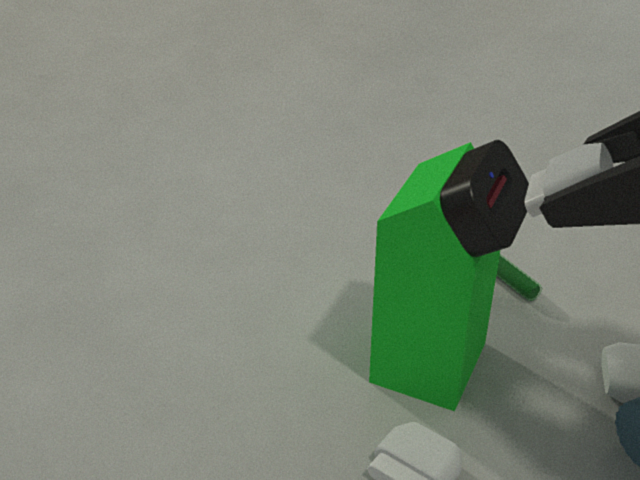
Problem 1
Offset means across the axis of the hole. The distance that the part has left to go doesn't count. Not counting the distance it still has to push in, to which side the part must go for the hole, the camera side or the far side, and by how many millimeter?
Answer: To the far side, 2.3 mm.
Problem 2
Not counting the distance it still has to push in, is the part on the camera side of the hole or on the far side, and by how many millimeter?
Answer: On the camera side, 2.3 mm.
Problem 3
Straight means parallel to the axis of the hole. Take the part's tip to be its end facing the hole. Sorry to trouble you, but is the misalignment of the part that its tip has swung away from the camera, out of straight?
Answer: No
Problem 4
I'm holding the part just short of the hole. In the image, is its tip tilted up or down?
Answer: Down
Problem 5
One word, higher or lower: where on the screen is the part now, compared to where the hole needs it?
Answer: lower
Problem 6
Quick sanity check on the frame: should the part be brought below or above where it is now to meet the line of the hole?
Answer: Above
